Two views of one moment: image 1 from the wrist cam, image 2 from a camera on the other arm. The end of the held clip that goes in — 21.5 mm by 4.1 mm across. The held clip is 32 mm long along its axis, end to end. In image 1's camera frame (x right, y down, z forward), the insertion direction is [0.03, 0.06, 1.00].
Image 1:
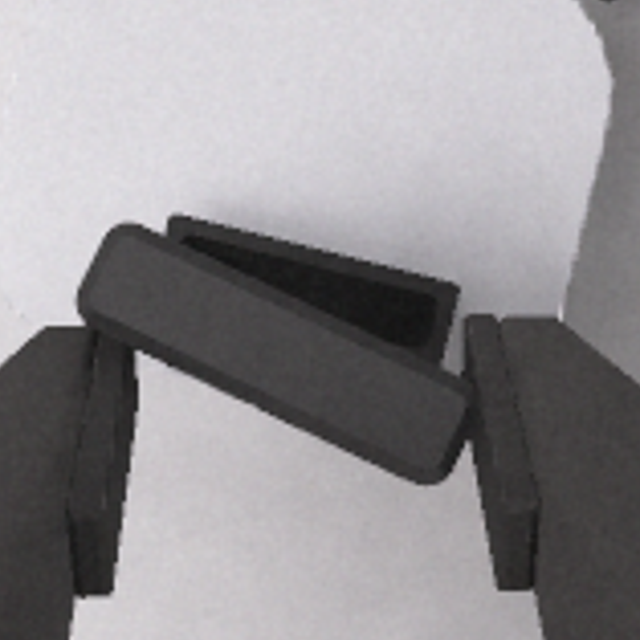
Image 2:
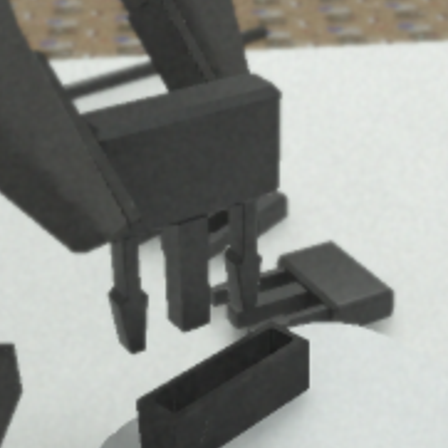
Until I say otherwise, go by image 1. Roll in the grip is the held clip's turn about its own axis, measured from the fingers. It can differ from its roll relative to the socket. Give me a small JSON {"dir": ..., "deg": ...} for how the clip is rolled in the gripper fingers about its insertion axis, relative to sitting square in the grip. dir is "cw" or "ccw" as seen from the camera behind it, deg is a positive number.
{"dir": "cw", "deg": 27}

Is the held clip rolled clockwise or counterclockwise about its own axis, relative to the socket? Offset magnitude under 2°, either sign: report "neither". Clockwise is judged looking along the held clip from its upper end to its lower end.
clockwise

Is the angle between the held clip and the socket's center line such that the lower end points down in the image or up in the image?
down

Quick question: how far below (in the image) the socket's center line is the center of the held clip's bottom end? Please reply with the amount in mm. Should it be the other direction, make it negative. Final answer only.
+7

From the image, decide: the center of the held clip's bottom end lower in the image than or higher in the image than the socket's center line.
lower

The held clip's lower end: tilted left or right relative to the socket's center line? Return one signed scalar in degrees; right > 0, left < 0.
0

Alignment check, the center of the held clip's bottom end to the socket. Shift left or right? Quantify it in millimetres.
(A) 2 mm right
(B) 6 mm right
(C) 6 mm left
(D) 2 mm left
A

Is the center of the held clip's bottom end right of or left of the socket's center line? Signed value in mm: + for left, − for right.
+2
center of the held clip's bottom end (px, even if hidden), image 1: (280, 373)
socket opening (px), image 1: (304, 291)
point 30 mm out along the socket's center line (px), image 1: (305, 265)
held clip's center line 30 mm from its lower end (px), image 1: (276, 353)
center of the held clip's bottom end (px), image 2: (189, 323)
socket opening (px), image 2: (225, 367)
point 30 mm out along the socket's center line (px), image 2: (214, 156)
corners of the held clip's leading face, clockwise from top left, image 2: (117, 339), (241, 295), (257, 308), (132, 355)
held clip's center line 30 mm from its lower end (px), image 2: (180, 113)
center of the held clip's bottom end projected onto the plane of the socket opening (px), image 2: (190, 346)
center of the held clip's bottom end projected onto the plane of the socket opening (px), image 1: (280, 373)
